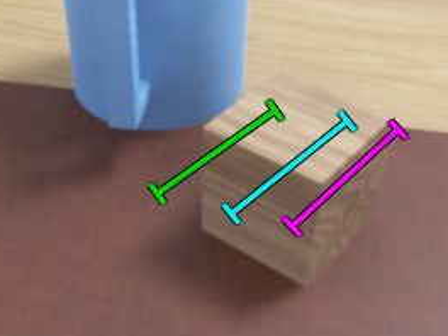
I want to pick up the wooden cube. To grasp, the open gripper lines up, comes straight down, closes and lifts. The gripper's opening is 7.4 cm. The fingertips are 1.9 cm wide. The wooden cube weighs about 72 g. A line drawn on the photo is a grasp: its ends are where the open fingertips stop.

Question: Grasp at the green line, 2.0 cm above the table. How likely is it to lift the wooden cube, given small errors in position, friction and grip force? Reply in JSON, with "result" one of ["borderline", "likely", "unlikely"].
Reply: {"result": "unlikely"}
